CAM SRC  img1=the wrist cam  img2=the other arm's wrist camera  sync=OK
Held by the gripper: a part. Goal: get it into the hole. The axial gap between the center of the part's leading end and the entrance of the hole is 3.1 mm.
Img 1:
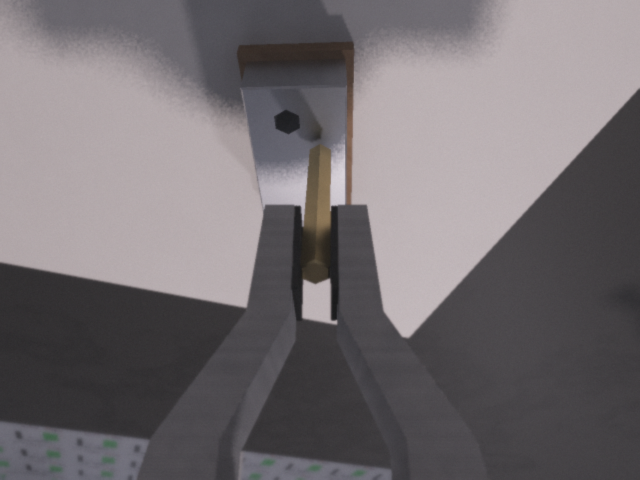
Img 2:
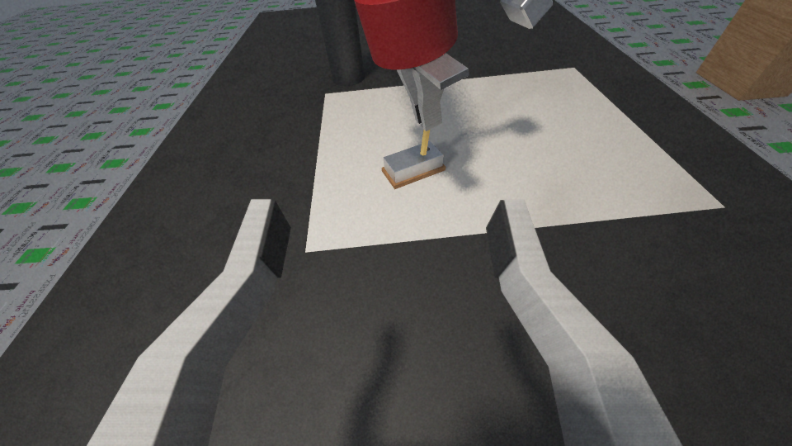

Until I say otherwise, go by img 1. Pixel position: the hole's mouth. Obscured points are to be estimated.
(287, 122)
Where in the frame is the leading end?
(320, 154)
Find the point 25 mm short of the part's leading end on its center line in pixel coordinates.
(318, 201)
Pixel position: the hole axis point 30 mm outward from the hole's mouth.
(280, 190)
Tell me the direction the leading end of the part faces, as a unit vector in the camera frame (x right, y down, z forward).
[0.01, -0.63, 0.77]
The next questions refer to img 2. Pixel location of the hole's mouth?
(426, 149)
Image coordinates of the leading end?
(423, 154)
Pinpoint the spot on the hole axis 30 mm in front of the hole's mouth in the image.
(427, 124)
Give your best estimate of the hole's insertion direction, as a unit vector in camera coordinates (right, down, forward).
[0.07, 0.64, 0.77]
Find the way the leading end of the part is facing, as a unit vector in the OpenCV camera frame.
[-0.06, 0.69, 0.72]
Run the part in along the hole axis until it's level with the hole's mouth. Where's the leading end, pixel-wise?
(423, 156)
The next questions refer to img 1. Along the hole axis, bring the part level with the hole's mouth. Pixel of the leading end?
(320, 148)
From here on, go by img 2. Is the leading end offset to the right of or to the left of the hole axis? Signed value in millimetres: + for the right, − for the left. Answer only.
-3.5
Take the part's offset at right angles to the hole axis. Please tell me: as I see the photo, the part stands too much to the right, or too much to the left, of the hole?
Too much to the left
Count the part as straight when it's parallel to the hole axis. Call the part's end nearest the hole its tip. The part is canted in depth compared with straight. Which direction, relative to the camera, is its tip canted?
Toward the camera
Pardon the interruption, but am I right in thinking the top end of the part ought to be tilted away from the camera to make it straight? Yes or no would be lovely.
No
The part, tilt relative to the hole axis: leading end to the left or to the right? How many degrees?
6.8 deg left
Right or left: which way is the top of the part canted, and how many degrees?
Right, 6.8 degrees
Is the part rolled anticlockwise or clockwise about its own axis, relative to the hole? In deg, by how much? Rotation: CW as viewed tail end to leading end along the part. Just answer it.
1.8 deg clockwise
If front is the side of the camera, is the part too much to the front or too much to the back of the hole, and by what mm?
Too much to the front, 12.7 mm.
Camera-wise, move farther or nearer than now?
Farther
